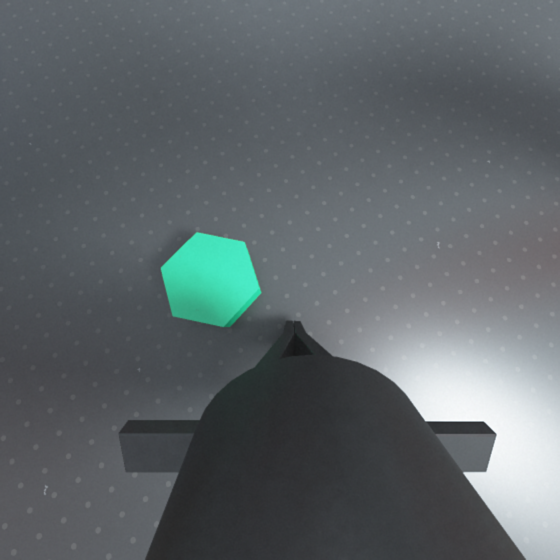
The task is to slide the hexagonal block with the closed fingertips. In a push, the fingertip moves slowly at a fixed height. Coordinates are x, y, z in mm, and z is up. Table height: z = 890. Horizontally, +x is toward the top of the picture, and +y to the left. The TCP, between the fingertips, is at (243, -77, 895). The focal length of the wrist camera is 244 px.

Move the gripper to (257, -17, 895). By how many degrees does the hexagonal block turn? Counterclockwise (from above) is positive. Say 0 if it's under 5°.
-39
